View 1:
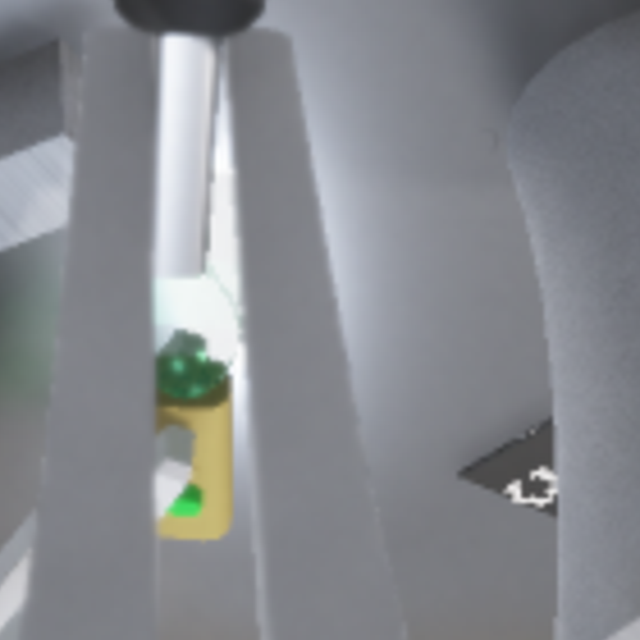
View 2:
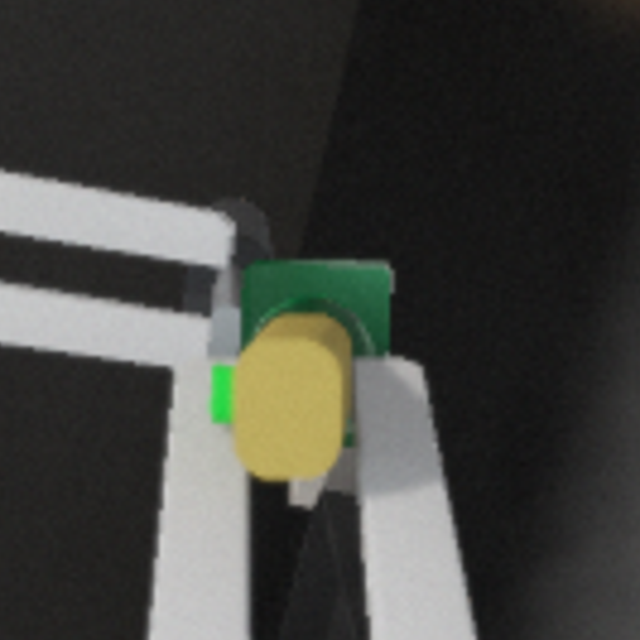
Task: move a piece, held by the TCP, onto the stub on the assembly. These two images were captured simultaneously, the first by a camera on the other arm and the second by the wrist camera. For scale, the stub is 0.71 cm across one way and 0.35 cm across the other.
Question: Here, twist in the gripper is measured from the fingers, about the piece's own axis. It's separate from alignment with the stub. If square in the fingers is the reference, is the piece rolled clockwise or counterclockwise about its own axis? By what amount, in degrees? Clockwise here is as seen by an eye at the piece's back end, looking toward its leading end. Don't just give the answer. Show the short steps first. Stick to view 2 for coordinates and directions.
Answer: Across its leading end, its midline runs from (250, 345) to (389, 348)
Square in the fingers, that would run from (250, 345) to (389, 348)
So it's rolled about 0°
=> 0°
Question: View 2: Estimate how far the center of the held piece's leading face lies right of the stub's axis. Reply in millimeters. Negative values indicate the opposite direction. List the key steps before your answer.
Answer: Leading end at (319, 346), stub at (224, 336)
Gap along the axis ≈ 2.3 mm
Pushed straight on, it lands at (319, 343)
Its miss has a component of 94.3 px right
Scale that way ≈ 9.06 px/mm
Offset = 94.3 / 9.06 = 10.4 mm
=> 10.4
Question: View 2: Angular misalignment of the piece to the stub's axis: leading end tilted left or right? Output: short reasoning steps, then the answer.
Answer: Leading end at (319, 346)
50 mm back along its center line: (290, 402)
If it were straight, that would be at (341, 441)
The difference has a component of 50.2 px left
At about 11.84 px/mm, that's 50.2 / 11.84 = 4.2 mm
Its back end leans asin(4.2 / 50) = 5° that way, so its leading end points right
=> right
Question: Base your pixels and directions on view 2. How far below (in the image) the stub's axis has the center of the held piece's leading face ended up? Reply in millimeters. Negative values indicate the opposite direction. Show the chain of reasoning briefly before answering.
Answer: Leading end at (319, 346), stub at (224, 336)
Gap along the axis ≈ 2.3 mm
Pushed straight on, it lands at (319, 343)
Its miss has a component of 7.5 px down in the image
Scale that way ≈ 8.96 px/mm
Offset = 7.5 / 8.96 = 0.8 mm
=> 0.8
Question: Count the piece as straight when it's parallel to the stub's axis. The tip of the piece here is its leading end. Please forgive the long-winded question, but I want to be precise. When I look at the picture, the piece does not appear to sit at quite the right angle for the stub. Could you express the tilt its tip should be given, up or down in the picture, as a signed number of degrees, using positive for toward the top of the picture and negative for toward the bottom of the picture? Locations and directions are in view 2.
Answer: +4°
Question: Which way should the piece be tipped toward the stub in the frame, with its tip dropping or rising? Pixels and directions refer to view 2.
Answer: rising
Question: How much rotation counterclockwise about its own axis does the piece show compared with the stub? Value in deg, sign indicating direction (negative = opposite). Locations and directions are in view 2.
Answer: 7
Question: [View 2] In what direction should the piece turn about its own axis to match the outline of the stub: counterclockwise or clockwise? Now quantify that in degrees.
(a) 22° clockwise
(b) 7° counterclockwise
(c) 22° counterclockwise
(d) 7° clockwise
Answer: d
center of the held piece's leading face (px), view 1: (180, 210)
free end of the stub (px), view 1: (176, 266)
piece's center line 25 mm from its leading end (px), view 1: (185, 359)
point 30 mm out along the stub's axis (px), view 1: (168, 426)
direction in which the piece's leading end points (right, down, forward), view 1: [-0.02, -0.79, -0.62]
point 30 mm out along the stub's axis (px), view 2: (221, 385)
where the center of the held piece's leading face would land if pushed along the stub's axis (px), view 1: (181, 197)
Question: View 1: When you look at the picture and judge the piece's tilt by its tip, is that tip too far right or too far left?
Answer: The tip is too far left.
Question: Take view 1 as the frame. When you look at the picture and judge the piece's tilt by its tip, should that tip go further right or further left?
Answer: The tip should go further right.
